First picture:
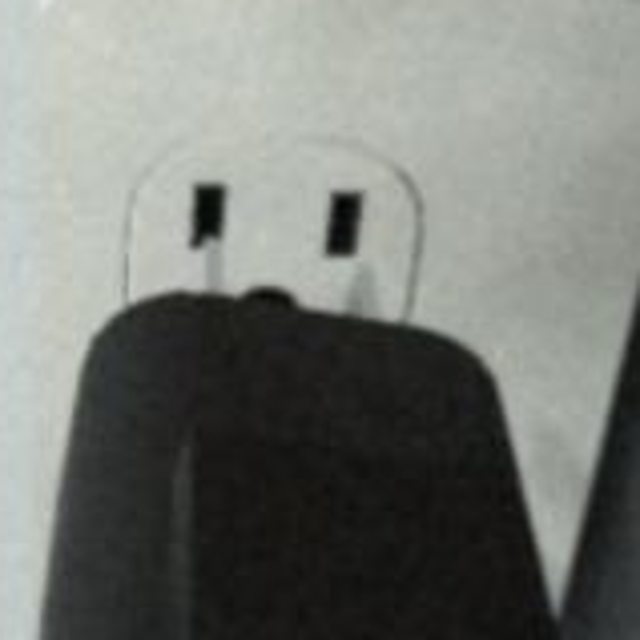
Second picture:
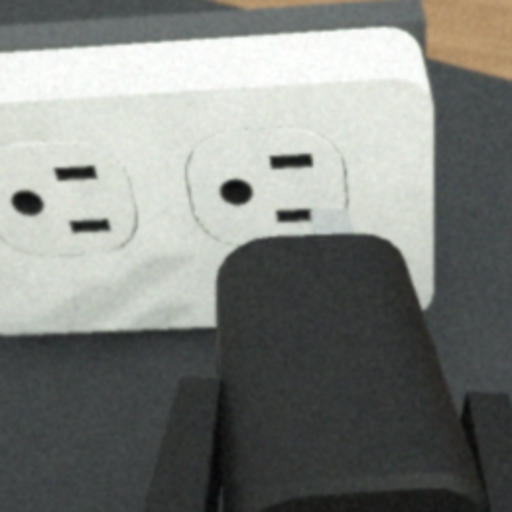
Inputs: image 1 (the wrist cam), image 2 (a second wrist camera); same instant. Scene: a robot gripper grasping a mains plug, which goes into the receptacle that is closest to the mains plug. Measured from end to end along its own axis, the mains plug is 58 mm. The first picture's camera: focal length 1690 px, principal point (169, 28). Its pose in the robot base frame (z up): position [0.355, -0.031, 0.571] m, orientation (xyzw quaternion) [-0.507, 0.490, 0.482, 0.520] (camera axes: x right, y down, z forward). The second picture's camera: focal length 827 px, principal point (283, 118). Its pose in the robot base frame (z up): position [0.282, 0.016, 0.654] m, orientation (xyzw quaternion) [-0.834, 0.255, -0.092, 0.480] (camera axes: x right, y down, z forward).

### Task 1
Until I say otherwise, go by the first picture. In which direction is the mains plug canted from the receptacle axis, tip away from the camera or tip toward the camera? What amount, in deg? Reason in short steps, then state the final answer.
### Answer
Tip at (269, 331)
10 mm back along its center line: (272, 402)
If it were straight, that would be at (271, 415)
The difference has a component of 12.2 px toward the camera
At about 9.14 px/mm, that's 12.2 / 9.14 = 1.3 mm
Its tail end leans asin(1.3 / 10) = 7° that way, so its tip points away from the camera
Answer: away, 7 deg

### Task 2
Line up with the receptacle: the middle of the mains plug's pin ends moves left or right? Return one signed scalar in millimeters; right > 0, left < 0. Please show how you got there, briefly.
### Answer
Tip at (269, 331), receptacle at (271, 263)
Gap along the axis ≈ 16.2 mm
Pushed straight in, it lands at (267, 213)
Its miss has a component of 3.5 px left
Scale that way ≈ 10.61 px/mm
Offset = 3.5 / 10.61 = 0.3 mm
Answer: 0.3

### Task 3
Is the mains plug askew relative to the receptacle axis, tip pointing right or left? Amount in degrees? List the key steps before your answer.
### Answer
Tip at (269, 331)
10 mm back along its center line: (272, 402)
If it were straight, that would be at (271, 415)
The difference has a component of 1.5 px right
At about 12.51 px/mm, that's 1.5 / 12.51 = 0.1 mm
Its tail end leans asin(0.1 / 10) = 1° that way, so its tip points left
Answer: left, 1 deg

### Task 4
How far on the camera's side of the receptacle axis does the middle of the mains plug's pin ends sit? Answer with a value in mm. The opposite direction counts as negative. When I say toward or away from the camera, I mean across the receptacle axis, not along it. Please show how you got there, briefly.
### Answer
The first picture: tip at (269, 331), receptacle at (271, 263)
The second picture: tip at (296, 241), receptacle at (267, 190)
Let g be the gap along the axis, d the offset away from the first picture's camera, and s the offset to the right in the first picture
s ≈ -0.3 mm
In the first picture it looks 5.7 mm out along the axis: 0.64 g + 0.77 d = 5.7
In the second picture it looks 5.8 mm across the axis (right is positive): -0.97 d + 0.26 s = 5.8
Solving: g = 16.2 mm, d = -6.1 mm
Answer: 6.1

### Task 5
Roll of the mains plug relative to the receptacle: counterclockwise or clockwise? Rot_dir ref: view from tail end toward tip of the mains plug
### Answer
clockwise

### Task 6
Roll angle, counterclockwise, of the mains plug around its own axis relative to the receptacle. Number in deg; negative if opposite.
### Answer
-7
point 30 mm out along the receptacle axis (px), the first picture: (278, 504)
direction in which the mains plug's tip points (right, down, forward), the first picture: [0.03, -0.41, 0.91]
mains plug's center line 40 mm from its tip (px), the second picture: (331, 438)
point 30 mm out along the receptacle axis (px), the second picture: (257, 304)
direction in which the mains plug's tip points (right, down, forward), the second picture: [-0.10, -0.51, 0.85]
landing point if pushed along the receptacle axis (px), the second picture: (298, 185)
